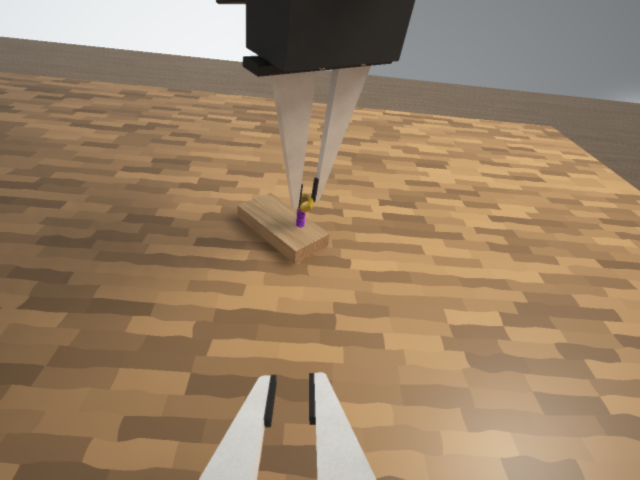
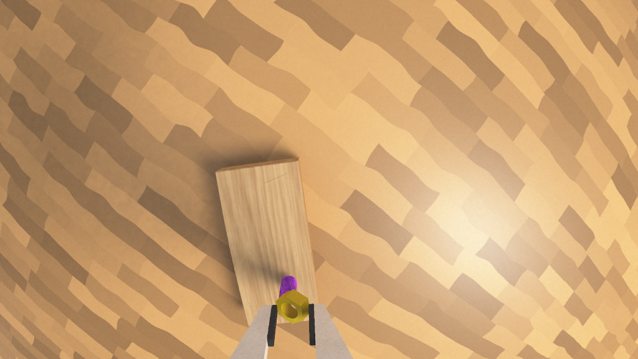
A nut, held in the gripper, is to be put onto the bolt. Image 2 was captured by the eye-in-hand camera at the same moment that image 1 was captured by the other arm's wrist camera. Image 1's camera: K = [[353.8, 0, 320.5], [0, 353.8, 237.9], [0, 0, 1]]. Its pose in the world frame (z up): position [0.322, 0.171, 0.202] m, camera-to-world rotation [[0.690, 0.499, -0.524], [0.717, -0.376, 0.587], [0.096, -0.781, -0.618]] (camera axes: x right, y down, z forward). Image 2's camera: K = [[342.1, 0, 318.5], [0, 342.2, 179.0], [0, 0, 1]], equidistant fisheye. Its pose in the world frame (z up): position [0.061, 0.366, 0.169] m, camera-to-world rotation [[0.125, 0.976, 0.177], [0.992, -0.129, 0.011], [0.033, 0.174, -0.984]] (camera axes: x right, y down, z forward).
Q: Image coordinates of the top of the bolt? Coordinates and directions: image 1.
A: (301, 210)
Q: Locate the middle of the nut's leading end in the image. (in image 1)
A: (305, 205)
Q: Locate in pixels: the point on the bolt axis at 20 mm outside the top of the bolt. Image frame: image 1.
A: (302, 190)
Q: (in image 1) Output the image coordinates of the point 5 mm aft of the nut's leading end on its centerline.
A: (304, 202)
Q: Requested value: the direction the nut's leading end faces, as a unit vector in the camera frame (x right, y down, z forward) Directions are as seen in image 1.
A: [0.22, 0.47, 0.85]
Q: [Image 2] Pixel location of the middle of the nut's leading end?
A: (297, 302)
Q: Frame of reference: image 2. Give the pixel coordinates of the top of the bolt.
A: (287, 298)
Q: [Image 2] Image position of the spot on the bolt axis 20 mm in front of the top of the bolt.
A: (285, 322)
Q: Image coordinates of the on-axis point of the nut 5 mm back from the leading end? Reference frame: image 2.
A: (291, 308)
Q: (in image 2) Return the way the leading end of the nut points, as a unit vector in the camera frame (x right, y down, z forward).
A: [0.44, -0.27, 0.86]
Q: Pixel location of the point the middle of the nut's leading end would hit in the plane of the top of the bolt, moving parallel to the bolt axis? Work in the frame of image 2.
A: (297, 298)
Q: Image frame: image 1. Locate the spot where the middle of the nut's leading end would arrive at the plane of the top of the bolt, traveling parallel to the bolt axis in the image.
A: (305, 208)
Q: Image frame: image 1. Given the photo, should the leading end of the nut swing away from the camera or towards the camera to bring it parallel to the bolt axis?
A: Towards
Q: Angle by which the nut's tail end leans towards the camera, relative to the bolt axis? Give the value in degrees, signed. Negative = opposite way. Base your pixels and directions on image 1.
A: 23
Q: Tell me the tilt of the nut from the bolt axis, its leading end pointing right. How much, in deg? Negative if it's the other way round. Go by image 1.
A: 18
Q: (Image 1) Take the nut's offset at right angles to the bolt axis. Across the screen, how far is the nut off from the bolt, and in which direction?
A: 4 mm to the right
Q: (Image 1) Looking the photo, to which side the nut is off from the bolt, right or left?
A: Right
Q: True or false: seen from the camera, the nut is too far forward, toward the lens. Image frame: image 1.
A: False
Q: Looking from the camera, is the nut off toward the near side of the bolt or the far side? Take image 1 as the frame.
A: Far side
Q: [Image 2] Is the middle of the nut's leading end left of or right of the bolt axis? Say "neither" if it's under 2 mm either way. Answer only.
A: Right
